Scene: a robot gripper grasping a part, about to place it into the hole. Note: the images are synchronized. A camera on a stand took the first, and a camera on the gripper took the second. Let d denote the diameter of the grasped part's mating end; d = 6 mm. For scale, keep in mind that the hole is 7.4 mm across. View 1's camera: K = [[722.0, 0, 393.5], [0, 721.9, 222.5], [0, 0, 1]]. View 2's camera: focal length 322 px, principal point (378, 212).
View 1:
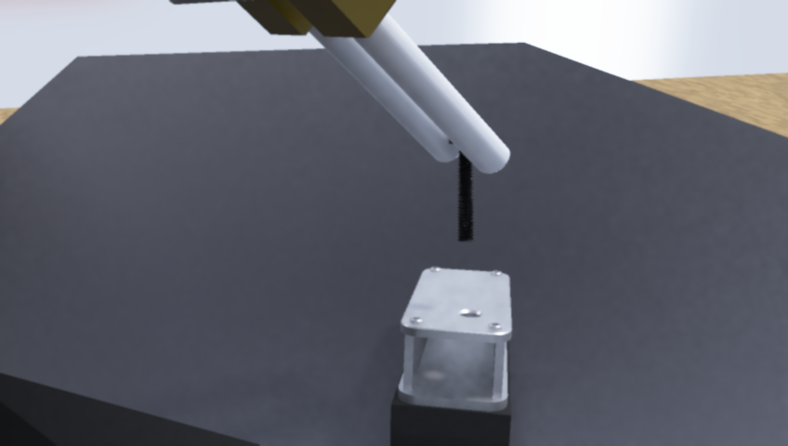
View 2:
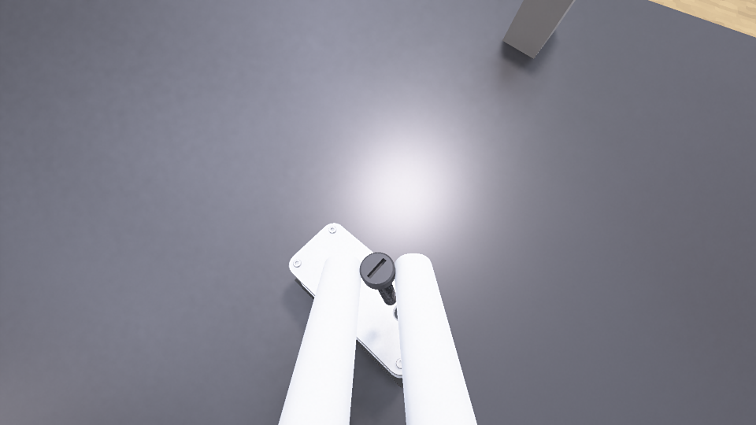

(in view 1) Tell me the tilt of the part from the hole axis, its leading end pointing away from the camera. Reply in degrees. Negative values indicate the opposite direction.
-4
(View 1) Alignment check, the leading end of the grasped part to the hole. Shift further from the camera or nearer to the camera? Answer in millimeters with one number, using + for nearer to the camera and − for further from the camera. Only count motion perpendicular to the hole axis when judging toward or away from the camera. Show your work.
Leading end at (465, 240), hole at (470, 313)
Gap along the axis ≈ 25.1 mm
Pushed straight in, it lands at (462, 309)
Its miss has a component of 3.4 px further from the camera
Scale that way ≈ 0.83 px/mm
Offset = 3.4 / 0.83 = 4.1 mm
So: 4.1
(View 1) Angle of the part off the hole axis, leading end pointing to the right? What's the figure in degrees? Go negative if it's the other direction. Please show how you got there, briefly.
Leading end at (465, 240)
20 mm back along its center line: (465, 183)
If it were straight, that would be at (468, 184)
The difference has a component of 3.3 px to the left
At about 2.9 px/mm, that's 3.3 / 2.9 = 1.1 mm
Its back end leans asin(1.1 / 20) = 3° that way, so its leading end points to the right
So: 3
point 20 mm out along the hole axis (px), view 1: (473, 258)
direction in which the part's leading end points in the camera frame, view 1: [0.02, 0.99, 0.11]
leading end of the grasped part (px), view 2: (390, 298)
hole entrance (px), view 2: (401, 312)
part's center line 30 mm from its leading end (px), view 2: (380, 276)
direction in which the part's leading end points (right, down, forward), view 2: [0.15, 0.48, 0.86]
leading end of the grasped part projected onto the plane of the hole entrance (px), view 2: (391, 311)
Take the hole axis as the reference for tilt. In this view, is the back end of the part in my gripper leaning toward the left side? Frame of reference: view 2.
Yes
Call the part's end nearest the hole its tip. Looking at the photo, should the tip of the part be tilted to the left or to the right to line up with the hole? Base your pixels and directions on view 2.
To the left.
